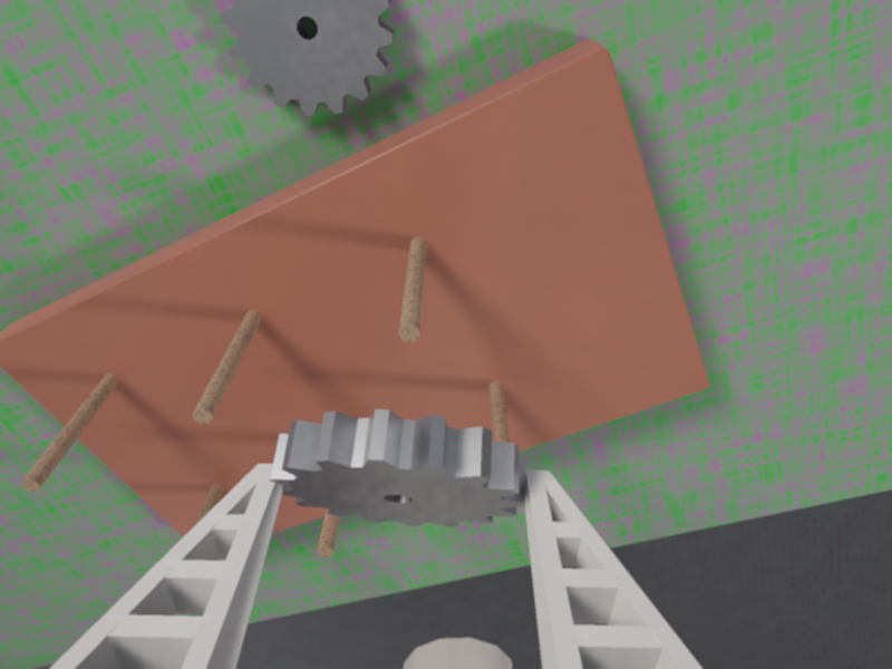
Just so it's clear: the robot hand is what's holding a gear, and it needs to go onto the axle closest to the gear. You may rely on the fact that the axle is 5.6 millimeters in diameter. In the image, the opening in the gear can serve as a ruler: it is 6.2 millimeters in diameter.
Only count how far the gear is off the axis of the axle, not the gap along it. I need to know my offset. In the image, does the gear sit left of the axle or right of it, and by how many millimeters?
Right of it, 1 mm
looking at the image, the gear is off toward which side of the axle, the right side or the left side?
the right side
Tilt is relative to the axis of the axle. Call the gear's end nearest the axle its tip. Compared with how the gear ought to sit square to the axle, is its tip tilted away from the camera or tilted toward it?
Toward it
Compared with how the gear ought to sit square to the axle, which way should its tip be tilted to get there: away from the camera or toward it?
Away from the camera
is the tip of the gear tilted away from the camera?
no
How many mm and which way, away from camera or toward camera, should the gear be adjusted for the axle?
2 mm toward the camera.
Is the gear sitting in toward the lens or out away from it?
out
